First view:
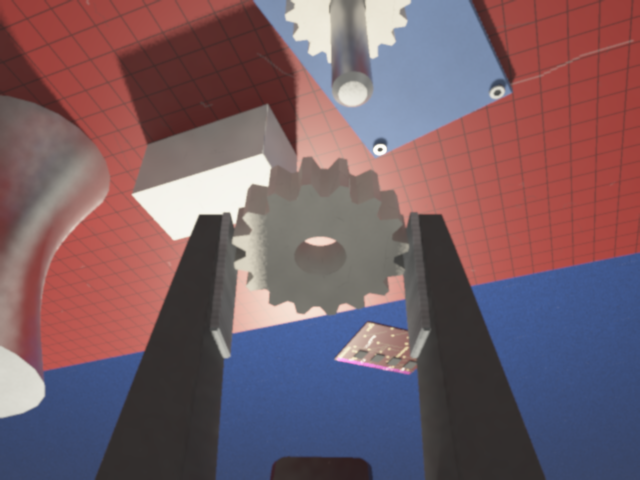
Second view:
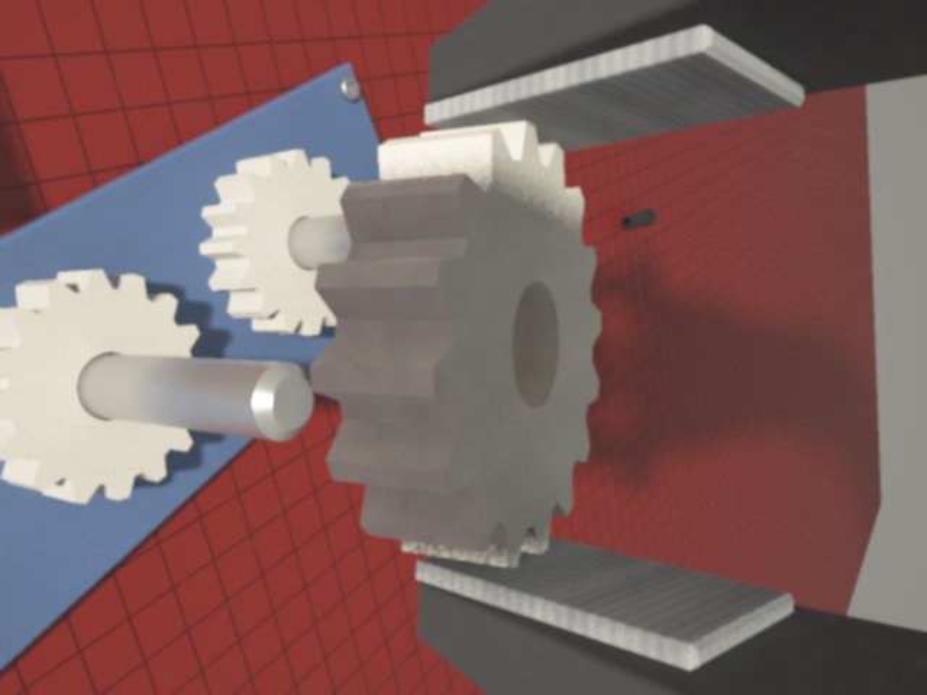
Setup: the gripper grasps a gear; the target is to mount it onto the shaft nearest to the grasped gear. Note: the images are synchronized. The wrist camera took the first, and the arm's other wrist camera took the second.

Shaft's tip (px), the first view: x=352, y=93
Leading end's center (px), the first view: x=320, y=227
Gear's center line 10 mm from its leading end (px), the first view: x=320, y=252
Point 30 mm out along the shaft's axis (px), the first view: x=357, y=164
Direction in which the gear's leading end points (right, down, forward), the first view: [0.00, -0.65, 0.76]
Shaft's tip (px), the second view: x=293, y=402
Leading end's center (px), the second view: x=436, y=342
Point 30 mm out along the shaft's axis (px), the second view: x=454, y=416
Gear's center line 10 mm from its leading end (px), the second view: x=523, y=344
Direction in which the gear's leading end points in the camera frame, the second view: [-0.89, -0.02, 0.45]
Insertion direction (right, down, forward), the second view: [-0.81, -0.02, 0.58]
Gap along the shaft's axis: 38 mm
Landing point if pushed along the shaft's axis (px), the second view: x=212, y=338
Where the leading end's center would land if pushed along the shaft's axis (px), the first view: x=320, y=134
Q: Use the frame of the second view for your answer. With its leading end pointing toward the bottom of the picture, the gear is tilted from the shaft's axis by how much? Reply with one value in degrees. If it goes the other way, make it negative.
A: 1
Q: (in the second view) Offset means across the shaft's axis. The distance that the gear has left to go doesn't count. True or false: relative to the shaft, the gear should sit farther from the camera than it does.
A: True
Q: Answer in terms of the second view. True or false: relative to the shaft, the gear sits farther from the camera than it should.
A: False
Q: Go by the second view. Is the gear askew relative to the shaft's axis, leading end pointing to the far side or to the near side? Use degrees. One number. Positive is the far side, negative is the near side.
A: -9
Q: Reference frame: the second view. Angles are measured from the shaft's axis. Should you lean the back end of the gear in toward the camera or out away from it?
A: toward
